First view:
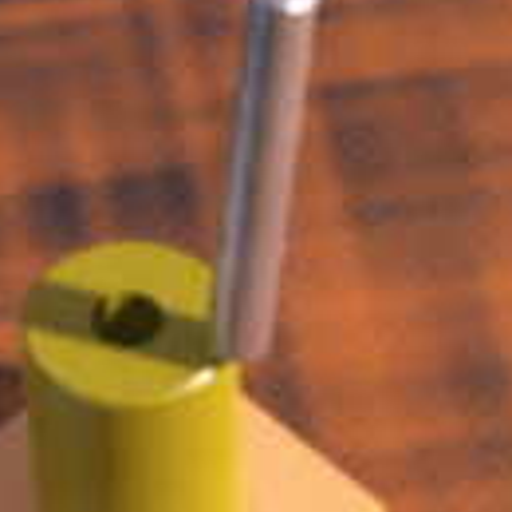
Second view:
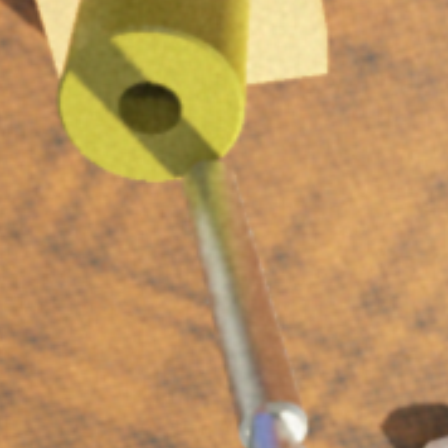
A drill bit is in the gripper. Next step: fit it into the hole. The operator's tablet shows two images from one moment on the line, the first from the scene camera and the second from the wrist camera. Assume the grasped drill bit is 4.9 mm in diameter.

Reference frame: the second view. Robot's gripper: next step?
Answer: Swing the drill bit's tail end 11° left and 6° farther from the camera, pivoting on its leading end. Move the drill bit 5.8 mm left and 6.7 mm closer to the camera. Then push it straight in.
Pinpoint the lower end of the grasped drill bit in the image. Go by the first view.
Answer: (236, 347)
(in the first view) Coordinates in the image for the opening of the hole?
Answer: (127, 319)
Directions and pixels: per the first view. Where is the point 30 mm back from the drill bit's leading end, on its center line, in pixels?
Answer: (279, 15)
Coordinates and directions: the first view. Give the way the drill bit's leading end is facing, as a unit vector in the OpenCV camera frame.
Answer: [-0.15, 0.74, 0.65]
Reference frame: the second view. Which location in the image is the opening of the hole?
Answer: (150, 108)
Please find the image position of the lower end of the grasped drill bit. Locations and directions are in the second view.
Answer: (207, 180)
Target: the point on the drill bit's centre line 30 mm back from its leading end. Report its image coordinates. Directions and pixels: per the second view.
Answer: (268, 409)
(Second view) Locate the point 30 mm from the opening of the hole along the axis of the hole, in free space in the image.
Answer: (112, 358)
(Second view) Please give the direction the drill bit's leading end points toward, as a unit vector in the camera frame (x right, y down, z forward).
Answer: [-0.19, -0.42, 0.89]
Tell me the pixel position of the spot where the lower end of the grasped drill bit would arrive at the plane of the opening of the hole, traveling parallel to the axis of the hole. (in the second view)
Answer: (208, 176)
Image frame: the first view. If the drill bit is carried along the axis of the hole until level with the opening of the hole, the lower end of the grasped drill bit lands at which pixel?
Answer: (236, 352)
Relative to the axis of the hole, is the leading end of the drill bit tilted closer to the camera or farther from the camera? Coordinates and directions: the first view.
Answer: Closer
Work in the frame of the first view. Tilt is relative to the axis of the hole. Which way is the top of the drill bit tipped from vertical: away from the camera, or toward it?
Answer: away
